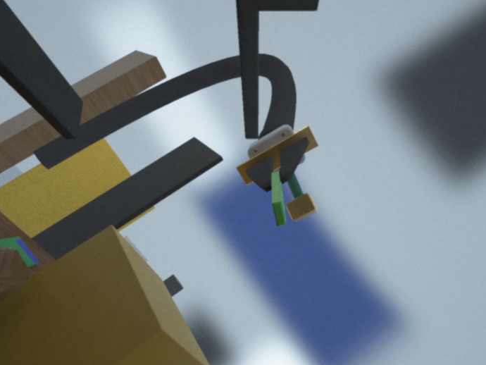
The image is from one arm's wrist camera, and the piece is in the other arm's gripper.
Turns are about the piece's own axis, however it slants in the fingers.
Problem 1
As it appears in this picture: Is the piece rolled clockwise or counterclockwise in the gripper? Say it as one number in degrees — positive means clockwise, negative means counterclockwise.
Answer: 17
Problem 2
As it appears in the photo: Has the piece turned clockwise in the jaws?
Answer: Yes
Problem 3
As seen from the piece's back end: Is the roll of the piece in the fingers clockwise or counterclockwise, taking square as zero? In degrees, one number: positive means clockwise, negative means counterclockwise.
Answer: -17
